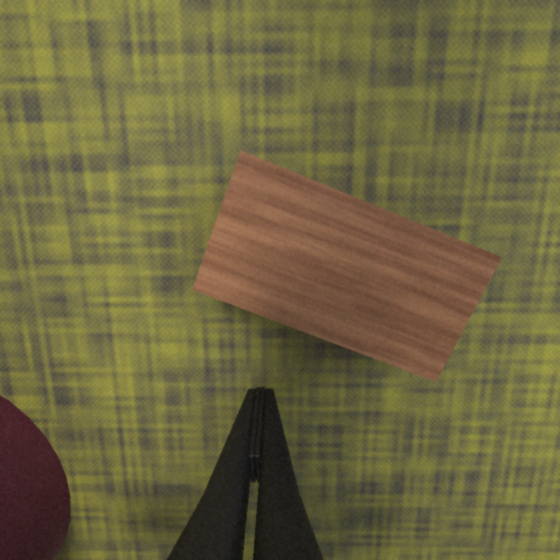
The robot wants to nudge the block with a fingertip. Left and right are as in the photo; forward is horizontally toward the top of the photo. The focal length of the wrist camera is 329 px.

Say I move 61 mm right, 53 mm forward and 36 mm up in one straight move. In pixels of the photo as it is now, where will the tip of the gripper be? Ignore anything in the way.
(519, 274)

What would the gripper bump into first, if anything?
The block
